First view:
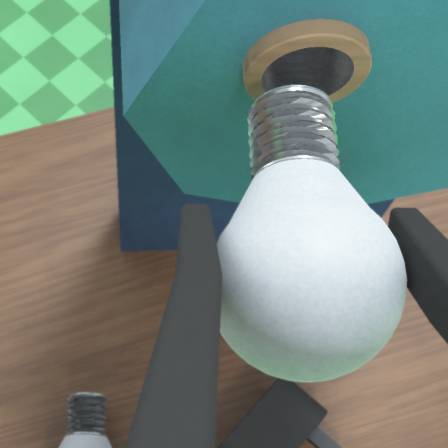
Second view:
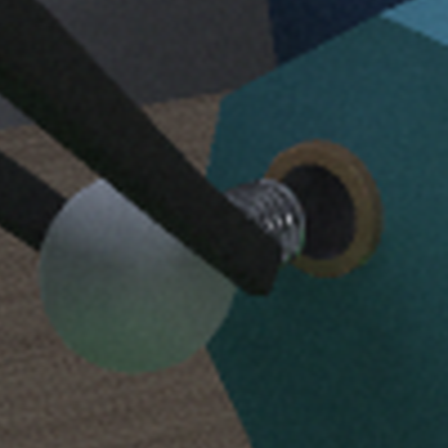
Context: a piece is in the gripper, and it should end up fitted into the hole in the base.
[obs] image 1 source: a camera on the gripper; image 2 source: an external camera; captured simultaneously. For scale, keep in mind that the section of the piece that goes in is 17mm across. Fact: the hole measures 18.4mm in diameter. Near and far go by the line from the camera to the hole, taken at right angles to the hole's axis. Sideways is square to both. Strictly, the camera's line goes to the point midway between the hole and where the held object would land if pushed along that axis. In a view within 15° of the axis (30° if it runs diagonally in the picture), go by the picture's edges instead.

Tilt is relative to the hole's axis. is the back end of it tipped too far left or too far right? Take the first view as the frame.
left

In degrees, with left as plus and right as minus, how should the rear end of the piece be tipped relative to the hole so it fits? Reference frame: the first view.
-2°

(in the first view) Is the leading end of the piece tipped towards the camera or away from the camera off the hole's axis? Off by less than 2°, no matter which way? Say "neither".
Away

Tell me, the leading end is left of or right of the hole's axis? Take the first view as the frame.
Left

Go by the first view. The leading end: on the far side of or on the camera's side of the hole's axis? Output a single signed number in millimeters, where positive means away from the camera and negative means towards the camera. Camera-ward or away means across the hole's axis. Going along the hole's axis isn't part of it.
-1.3

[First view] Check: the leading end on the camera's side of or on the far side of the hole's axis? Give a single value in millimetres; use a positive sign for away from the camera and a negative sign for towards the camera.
-1.3
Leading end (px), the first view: (290, 110)
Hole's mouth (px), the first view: (307, 76)
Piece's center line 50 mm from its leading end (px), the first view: (310, 351)
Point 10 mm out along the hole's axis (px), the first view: (313, 119)
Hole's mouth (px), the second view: (315, 212)
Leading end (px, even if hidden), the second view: (272, 223)
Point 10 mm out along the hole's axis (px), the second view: (284, 227)
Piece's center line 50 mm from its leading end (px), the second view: (89, 288)
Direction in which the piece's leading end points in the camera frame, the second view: [0.56, -0.04, 0.83]
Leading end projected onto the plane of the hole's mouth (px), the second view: (296, 210)
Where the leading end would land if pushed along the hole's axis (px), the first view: (285, 76)
